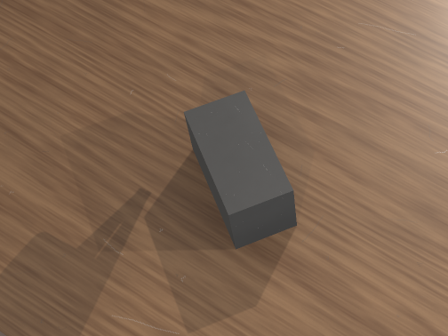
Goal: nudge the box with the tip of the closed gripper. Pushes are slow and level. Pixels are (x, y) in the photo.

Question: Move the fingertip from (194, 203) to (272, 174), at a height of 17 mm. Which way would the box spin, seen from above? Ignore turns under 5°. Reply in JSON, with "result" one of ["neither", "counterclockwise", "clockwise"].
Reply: {"result": "counterclockwise"}
